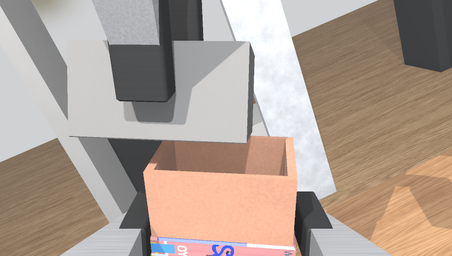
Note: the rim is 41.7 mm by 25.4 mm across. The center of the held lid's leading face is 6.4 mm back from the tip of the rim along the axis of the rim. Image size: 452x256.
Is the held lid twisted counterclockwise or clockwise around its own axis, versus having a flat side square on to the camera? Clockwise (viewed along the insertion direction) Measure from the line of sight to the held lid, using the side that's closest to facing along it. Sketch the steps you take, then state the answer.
Across its leading end, its midline runs from [95, 131] to [249, 137]
Square to the camera, that would run from [88, 133] to [248, 135]
So it's rolled about 15° clockwise
Final answer: Clockwise
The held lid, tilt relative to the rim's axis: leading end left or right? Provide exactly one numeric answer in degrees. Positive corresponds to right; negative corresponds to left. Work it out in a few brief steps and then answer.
Leading end at [170, 134]
10 mm back along its center line: [171, 100]
If it were straight, that would be at [167, 102]
The difference has a component of 2.6 px right
At about 3.53 px/mm, that's 2.6 / 3.53 = 0.7 mm
Its back end leans asin(0.7 / 10) = 4° that way, so its leading end points left
Final answer: -4
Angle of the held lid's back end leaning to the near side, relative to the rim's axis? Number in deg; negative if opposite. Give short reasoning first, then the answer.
Leading end at [170, 134]
10 mm back along its center line: [171, 100]
If it were straight, that would be at [167, 102]
The difference has a component of 4.0 px to the far side
At about 1.21 px/mm, that's 4.0 / 1.21 = 3.3 mm
Its back end leans asin(3.3 / 10) = 19° that way, so its leading end points to the near side
Final answer: -19
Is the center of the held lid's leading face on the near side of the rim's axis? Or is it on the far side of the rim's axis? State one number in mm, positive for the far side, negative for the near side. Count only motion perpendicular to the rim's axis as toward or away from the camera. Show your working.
Leading end at [170, 134], rim at [224, 153]
Gap along the axis ≈ 6.4 mm
Pushed straight on, it lands at [172, 153]
Its miss has a component of 2.8 px to the far side
Scale that way ≈ 1.59 px/mm
Offset = 2.8 / 1.59 = 1.8 mm
Final answer: 1.8
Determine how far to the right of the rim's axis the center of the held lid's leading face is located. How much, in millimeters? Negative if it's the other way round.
-15.4
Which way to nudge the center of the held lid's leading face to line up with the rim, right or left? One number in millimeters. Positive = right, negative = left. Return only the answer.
15.4
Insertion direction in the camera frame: [0.02, 0.91, 0.41]
